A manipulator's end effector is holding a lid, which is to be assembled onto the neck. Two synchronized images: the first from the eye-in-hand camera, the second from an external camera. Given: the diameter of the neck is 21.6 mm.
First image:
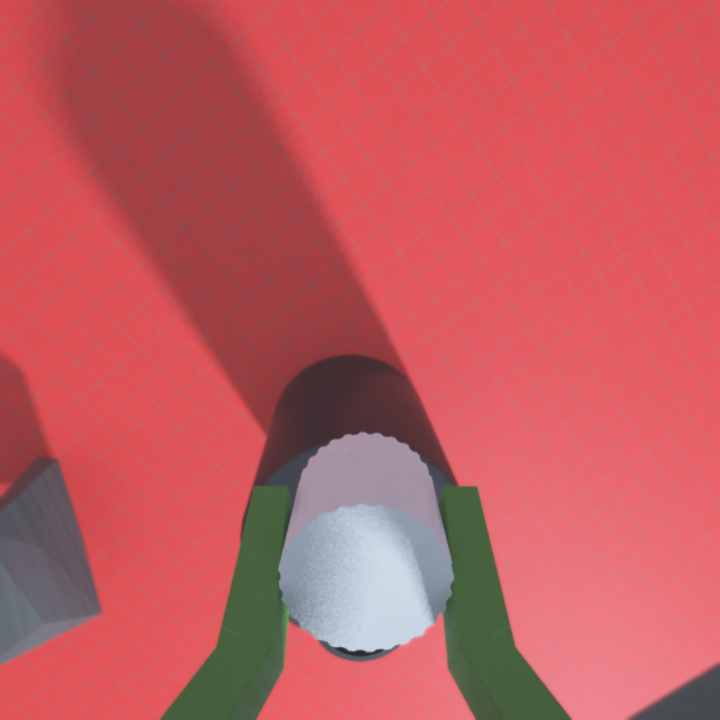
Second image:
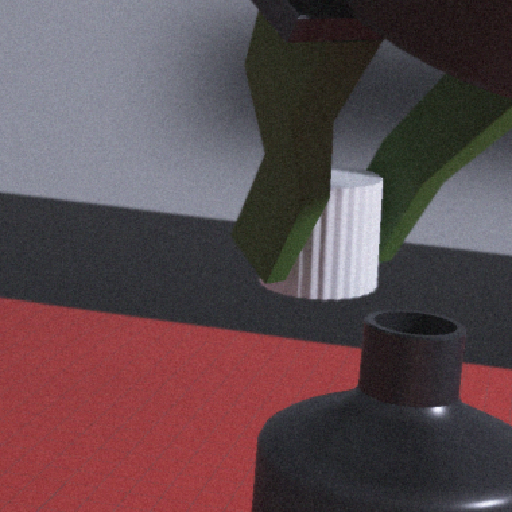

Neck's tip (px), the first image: (362, 623)
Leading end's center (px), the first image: (365, 494)
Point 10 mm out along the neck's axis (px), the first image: (365, 661)
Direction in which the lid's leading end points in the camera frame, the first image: [0.00, -0.28, 0.96]
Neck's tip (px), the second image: (415, 323)
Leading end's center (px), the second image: (317, 282)
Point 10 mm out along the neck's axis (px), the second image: (420, 277)
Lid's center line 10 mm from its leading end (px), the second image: (320, 240)
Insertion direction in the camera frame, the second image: [-0.08, 0.98, 0.17]
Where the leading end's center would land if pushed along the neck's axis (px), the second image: (317, 286)
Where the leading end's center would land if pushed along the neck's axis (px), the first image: (365, 492)

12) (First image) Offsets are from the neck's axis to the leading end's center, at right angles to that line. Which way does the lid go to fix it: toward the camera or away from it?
Away from the camera, 32.2 mm.

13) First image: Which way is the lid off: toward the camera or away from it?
Toward the camera, 32.2 mm.

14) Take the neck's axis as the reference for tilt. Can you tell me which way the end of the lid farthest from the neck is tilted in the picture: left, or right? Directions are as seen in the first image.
Left

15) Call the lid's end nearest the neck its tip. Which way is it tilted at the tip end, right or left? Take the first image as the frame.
right
